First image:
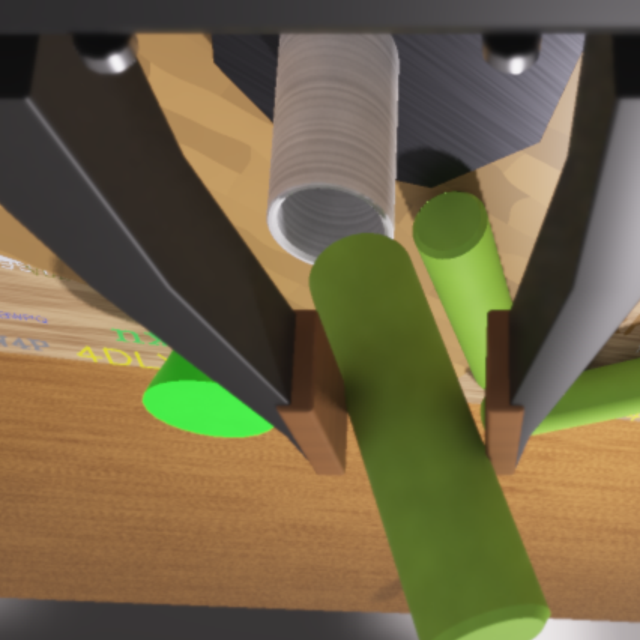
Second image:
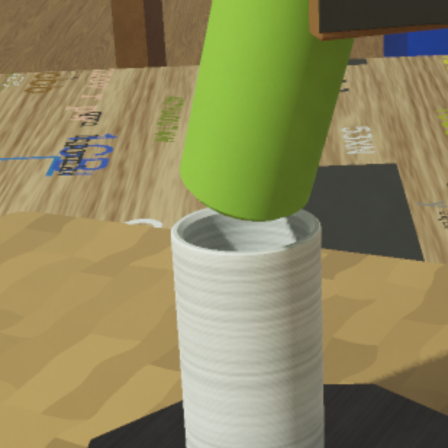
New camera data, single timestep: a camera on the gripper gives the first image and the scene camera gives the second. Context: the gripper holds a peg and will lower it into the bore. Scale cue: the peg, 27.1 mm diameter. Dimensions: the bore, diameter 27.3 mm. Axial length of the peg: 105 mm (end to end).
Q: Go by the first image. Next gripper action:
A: Tilt the peg's rear end 16° to the left and 14° further from the camera, pivoting on its tip. Shift the peg 8 mm to the left. Then guide it straight in.
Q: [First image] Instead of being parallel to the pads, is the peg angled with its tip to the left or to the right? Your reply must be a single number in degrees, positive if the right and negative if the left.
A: -18
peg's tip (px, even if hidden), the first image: (359, 273)
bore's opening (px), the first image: (331, 230)
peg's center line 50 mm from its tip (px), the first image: (414, 428)
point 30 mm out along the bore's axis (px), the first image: (325, 335)
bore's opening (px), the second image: (245, 226)
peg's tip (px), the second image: (243, 187)
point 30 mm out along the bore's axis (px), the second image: (239, 85)
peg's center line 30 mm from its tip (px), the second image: (275, 55)
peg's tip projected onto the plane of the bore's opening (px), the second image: (245, 239)
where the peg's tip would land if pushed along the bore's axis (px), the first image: (361, 235)
